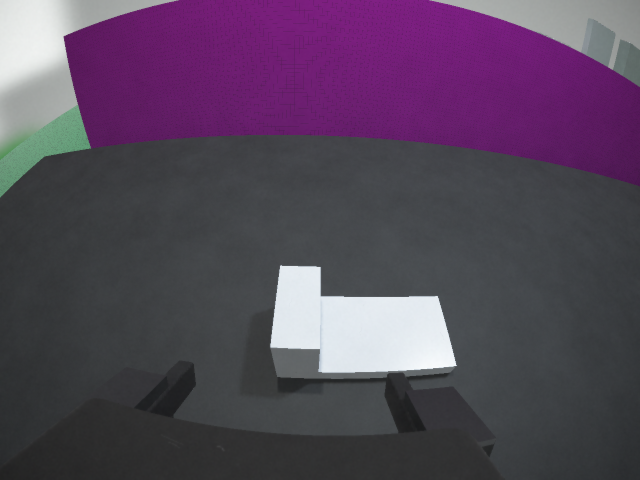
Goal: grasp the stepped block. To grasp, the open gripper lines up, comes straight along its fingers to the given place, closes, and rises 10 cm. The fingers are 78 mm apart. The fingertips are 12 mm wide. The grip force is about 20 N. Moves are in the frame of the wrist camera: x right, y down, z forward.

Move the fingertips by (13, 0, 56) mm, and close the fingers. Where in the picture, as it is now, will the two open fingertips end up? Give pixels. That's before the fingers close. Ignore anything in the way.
(252, 336) and (387, 341)

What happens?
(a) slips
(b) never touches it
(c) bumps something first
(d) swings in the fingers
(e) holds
e

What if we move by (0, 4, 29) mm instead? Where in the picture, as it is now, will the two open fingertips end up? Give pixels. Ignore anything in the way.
(217, 359) and (373, 366)

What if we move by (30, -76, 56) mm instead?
(280, 203) and (418, 209)

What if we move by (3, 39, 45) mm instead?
(237, 401) and (370, 407)
